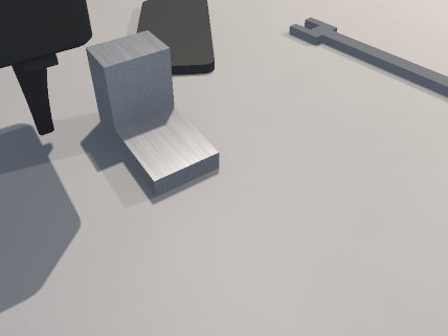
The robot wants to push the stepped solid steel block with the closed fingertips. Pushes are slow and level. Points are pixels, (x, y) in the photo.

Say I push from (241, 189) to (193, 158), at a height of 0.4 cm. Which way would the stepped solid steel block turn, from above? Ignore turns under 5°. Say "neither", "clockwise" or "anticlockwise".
neither
